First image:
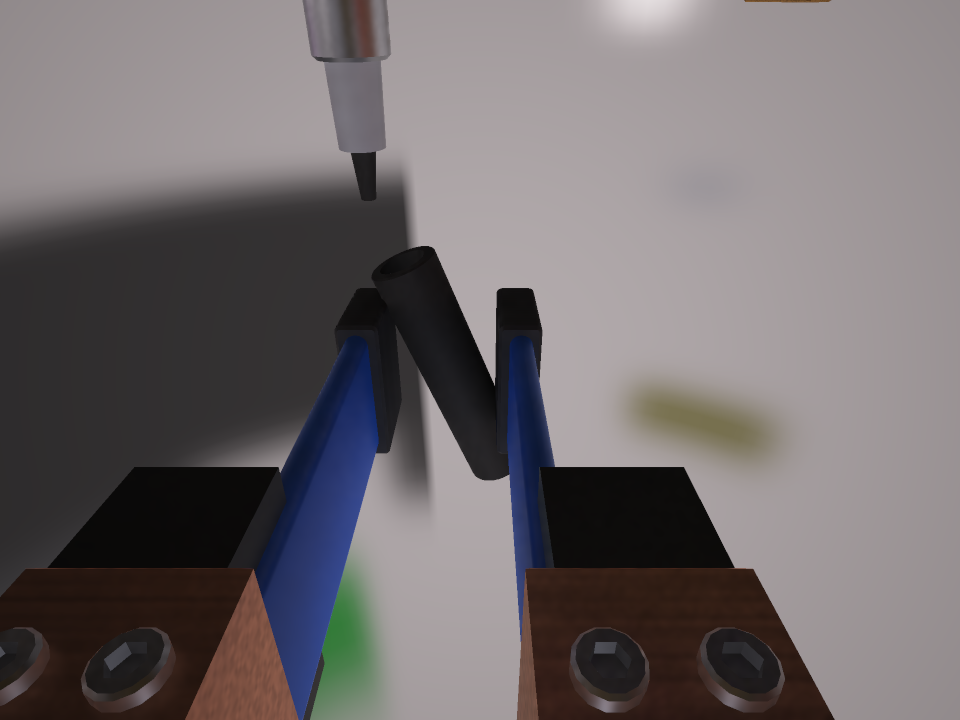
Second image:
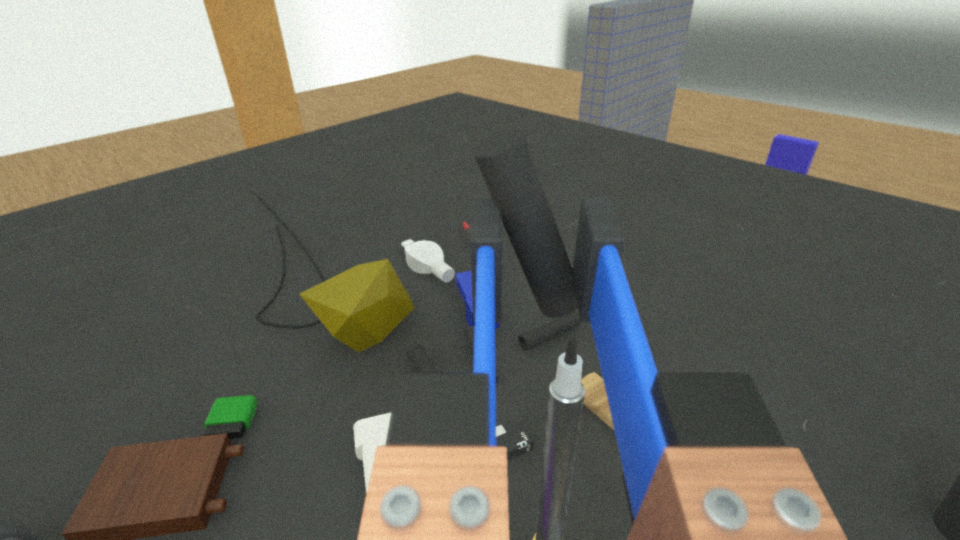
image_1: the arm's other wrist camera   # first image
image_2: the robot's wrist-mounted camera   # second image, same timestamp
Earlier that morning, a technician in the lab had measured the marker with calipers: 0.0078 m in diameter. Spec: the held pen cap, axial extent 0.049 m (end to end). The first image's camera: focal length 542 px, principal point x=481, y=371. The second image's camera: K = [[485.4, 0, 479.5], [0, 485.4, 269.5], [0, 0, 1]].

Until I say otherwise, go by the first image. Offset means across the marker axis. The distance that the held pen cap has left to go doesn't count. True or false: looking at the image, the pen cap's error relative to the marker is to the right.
True

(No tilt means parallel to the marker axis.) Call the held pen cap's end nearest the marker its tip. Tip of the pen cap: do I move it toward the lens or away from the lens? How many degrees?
Toward the lens, 6.0°

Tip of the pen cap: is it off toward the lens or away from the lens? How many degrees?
Away from the lens, 6.0°

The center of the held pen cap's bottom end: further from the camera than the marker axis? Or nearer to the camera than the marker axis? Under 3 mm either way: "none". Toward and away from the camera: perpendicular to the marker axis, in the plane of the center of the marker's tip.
none

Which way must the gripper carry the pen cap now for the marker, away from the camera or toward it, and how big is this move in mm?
Toward the camera, 1.8 mm.

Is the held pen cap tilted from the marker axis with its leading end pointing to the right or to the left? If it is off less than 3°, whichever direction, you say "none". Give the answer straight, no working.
Left

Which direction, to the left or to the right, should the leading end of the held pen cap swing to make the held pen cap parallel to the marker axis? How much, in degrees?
Right, 20.0°

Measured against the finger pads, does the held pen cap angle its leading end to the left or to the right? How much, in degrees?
Left, 20.7°
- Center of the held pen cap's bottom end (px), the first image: x=402, y=261
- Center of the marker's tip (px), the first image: x=368, y=198
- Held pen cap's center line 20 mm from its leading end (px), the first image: x=446, y=353
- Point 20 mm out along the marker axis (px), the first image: x=382, y=310
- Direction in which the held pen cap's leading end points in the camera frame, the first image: [-0.35, -0.79, -0.51]
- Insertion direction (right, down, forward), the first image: [0.00, -0.82, -0.57]
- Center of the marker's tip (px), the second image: x=572, y=340
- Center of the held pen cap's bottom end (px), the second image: x=560, y=302
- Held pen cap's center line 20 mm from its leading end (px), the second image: x=538, y=246
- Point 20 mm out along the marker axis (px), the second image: x=579, y=283
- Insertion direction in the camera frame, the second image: [0.02, 0.83, 0.56]
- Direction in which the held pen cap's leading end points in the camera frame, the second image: [0.37, 0.75, 0.54]
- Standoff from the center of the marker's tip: 11.8 mm
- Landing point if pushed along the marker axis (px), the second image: x=557, y=335
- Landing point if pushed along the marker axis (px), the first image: x=396, y=193
